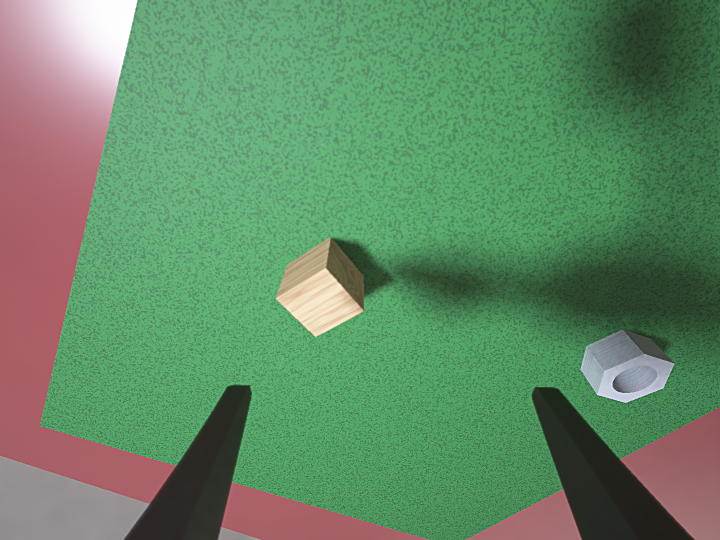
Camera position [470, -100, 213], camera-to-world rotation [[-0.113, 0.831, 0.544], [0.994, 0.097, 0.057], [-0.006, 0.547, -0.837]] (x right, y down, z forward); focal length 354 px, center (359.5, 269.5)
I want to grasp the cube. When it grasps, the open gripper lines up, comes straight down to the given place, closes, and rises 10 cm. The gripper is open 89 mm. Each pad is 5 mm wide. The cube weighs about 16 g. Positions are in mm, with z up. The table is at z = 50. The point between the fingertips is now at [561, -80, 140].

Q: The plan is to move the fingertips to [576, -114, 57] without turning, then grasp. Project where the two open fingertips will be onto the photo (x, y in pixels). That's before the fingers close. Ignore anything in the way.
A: [228, 272] and [397, 273]

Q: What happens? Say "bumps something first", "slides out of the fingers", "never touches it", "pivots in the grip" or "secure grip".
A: secure grip
